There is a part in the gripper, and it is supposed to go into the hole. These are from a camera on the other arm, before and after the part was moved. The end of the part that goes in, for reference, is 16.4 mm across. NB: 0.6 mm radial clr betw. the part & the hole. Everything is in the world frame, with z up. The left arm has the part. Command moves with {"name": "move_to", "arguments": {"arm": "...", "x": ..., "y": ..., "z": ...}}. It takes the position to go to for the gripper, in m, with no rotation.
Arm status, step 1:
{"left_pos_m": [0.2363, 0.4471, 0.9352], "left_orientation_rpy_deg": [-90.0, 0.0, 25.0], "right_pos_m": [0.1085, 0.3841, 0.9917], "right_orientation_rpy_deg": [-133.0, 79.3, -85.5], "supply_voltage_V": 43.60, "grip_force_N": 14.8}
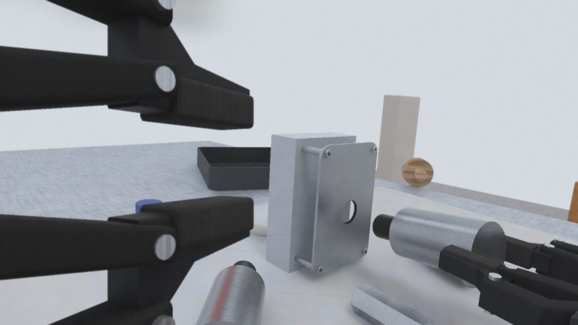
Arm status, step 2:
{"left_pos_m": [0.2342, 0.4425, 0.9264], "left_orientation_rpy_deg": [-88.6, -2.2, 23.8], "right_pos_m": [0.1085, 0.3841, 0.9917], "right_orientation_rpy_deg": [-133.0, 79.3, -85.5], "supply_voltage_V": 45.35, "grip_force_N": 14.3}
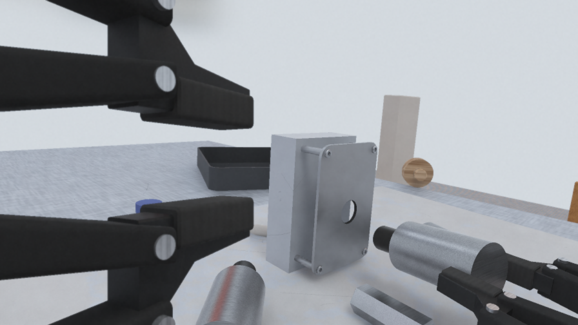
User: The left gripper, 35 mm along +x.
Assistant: {"name": "move_to", "arguments": {"arm": "left", "x": 0.2692, "y": 0.4425, "z": 0.9264}}
